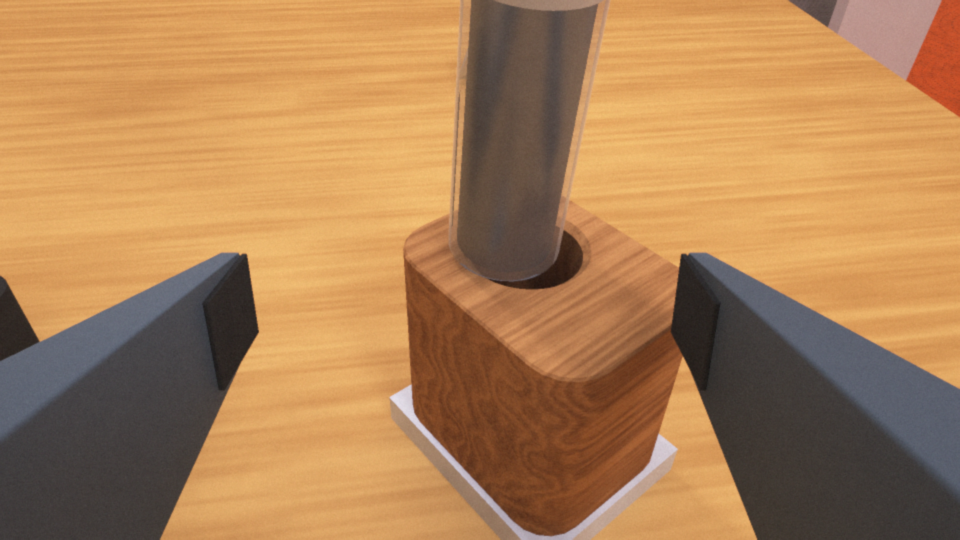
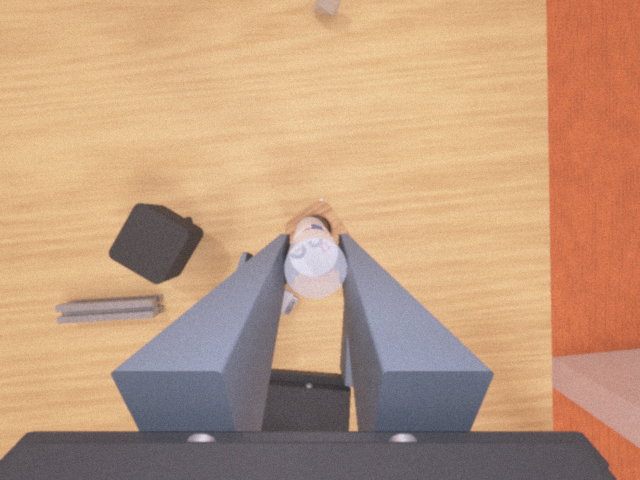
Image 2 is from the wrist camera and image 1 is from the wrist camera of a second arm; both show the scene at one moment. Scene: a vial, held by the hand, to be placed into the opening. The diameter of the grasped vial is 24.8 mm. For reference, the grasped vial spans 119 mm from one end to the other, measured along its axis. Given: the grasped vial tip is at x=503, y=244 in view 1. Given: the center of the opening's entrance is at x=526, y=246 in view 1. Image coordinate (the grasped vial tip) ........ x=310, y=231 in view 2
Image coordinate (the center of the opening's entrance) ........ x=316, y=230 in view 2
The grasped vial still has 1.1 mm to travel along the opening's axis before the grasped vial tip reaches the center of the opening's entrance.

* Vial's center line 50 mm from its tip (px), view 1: x=530, y=31
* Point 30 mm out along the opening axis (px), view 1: x=536, y=127
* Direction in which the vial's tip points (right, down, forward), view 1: [-0.07, 0.71, 0.70]
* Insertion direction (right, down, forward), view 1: [-0.02, 0.77, 0.64]
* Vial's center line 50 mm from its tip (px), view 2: x=311, y=240
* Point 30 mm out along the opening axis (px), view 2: x=316, y=232
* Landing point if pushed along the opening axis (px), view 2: x=310, y=231
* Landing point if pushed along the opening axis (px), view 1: x=503, y=248
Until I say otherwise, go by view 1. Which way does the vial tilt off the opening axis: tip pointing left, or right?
Left
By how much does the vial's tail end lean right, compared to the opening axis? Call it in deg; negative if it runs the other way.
3.0
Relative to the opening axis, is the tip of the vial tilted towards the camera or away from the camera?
Away
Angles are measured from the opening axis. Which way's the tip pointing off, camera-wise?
Away from the camera.
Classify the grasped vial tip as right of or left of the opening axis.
Left
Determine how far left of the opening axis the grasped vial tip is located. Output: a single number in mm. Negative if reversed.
5
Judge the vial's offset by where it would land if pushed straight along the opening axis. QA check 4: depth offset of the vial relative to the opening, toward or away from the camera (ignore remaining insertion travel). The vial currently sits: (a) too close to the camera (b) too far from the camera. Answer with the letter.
a
